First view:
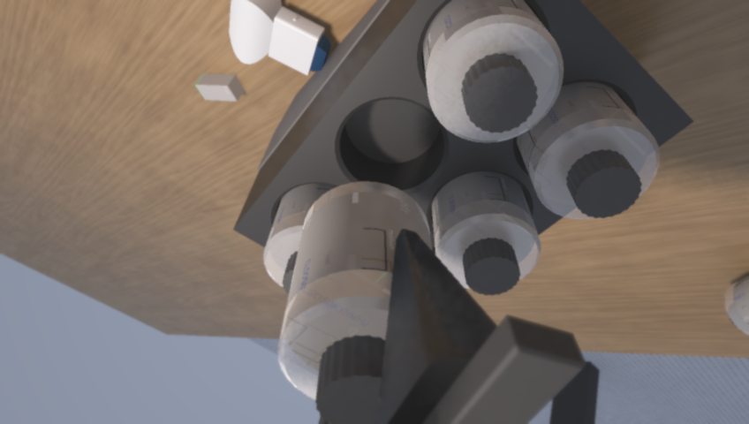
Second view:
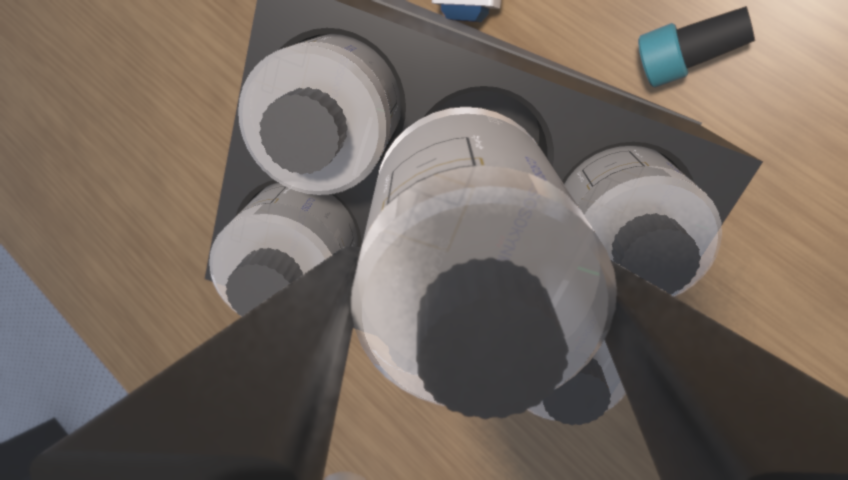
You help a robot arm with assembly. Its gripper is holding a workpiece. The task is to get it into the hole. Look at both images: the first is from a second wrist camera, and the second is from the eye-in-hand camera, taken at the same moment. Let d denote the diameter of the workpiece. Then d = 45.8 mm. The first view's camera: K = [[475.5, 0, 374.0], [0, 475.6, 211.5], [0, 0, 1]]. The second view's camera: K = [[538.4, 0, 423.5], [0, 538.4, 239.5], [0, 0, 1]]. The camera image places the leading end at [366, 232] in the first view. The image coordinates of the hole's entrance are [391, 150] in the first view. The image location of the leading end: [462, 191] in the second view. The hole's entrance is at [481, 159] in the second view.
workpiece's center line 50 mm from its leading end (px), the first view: [363, 338]
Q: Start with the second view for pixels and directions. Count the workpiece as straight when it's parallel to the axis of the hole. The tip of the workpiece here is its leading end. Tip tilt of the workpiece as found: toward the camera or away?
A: As found, the tip is tilted 2° toward the camera.
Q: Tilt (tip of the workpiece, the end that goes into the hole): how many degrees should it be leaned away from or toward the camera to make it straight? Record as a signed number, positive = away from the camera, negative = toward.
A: 2°
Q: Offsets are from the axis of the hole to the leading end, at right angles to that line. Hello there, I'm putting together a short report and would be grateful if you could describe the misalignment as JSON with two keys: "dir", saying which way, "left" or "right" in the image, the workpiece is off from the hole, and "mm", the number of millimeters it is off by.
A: {"dir": "left", "mm": 6}
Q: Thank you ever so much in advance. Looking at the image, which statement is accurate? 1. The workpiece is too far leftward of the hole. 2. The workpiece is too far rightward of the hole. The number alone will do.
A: 1
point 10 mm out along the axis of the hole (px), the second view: [482, 167]
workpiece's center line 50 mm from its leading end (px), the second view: [479, 289]
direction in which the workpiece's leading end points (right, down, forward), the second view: [0.00, -0.44, 0.90]
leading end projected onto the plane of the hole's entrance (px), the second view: [464, 140]
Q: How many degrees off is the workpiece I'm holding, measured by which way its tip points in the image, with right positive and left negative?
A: -4°
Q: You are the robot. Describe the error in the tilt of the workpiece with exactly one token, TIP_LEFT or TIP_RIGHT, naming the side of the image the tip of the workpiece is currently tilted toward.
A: TIP_LEFT
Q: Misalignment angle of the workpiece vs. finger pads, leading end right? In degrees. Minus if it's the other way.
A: -1
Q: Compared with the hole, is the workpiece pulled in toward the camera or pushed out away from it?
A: Pulled in
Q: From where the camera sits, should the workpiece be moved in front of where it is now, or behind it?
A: behind
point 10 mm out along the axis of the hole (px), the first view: [391, 162]
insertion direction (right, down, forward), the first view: [0.05, -0.61, 0.79]
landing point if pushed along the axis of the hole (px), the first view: [373, 157]
